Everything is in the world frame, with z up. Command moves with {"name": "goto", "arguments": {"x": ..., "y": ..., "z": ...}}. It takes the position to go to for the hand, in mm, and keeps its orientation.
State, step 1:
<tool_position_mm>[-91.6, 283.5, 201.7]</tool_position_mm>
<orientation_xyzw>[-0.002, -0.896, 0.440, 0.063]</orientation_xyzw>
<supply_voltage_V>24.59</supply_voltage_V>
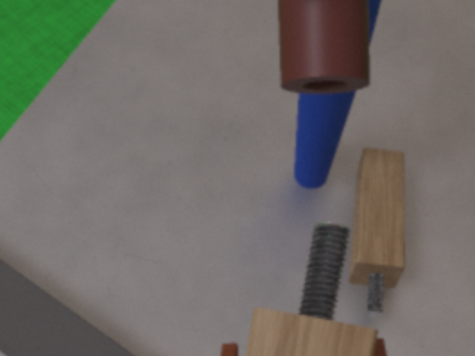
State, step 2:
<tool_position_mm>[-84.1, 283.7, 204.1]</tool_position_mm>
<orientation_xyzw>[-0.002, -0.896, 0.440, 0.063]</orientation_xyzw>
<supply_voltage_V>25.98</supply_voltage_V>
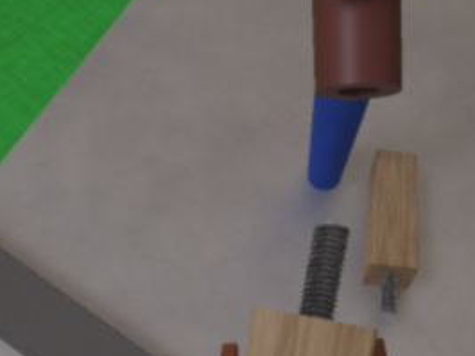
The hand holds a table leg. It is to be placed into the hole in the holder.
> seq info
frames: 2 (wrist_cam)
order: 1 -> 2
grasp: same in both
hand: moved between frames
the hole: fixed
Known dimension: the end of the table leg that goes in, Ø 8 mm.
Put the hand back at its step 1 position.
{"name": "goto", "arguments": {"x": -91.6, "y": 283.5, "z": 201.7}}
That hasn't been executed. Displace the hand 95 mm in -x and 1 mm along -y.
{"name": "goto", "arguments": {"x": -179.1, "y": 282.7, "z": 204.1}}
